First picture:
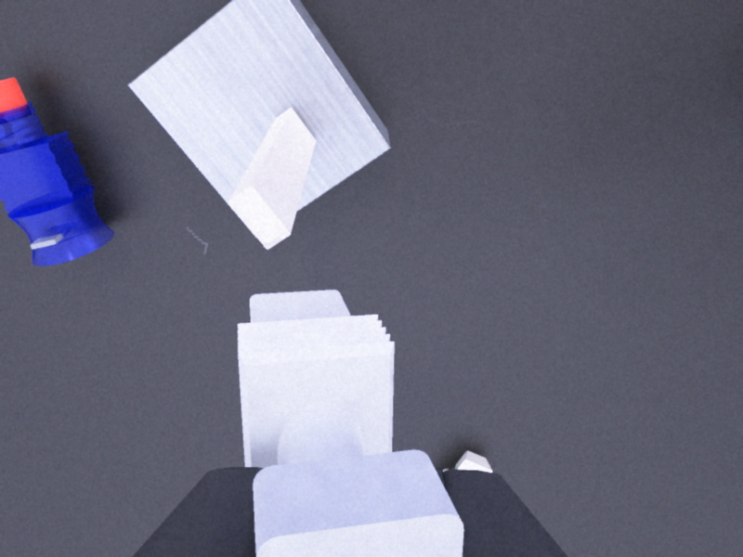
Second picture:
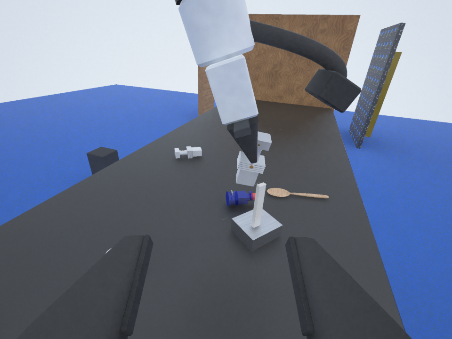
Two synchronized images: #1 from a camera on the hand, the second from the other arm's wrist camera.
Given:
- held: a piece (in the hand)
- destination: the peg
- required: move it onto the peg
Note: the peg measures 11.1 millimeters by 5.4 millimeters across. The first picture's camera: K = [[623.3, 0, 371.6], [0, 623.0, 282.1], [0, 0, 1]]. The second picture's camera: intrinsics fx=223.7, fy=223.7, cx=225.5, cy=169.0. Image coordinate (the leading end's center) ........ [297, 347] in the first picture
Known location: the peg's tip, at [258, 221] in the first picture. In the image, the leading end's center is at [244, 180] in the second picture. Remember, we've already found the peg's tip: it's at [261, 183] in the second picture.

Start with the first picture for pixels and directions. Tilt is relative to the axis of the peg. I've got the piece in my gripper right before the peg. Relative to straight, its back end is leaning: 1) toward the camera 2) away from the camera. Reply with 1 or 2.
1
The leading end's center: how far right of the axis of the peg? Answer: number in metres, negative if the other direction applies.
0.0123
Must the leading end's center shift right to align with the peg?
no
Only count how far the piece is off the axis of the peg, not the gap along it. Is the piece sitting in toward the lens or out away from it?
out
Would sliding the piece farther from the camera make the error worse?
Yes
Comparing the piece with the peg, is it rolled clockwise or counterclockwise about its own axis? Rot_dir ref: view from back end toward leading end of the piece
clockwise
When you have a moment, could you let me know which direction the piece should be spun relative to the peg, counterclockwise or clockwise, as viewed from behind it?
Counterclockwise
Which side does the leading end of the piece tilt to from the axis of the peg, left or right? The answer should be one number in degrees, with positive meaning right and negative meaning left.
-8
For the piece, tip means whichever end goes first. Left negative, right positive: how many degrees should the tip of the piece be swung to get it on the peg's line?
8°
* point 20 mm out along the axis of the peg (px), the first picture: [237, 271]
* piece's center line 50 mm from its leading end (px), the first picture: [341, 539]
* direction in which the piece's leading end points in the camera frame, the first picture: [-0.20, -0.31, 0.93]
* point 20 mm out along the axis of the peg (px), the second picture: [263, 169]
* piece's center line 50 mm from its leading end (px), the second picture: [256, 145]
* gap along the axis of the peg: 0.0073 m
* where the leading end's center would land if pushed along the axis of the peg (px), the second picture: [244, 185]
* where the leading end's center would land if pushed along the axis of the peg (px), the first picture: [300, 327]
